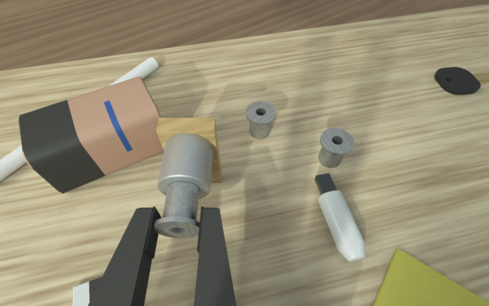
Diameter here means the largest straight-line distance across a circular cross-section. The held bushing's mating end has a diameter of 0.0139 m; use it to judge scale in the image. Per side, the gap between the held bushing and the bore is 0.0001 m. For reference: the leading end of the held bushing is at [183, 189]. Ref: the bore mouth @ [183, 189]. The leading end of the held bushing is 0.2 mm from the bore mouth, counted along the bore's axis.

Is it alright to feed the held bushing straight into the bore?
Yes. It's lined up and straight, so guide it straight in.

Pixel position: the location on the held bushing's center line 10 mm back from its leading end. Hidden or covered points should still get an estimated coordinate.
[180, 210]

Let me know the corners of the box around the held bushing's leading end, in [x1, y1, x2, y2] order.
[167, 181, 199, 196]

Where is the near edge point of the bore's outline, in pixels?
[184, 181]

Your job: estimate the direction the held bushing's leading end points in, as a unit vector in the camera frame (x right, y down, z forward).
[0.00, -0.81, 0.59]
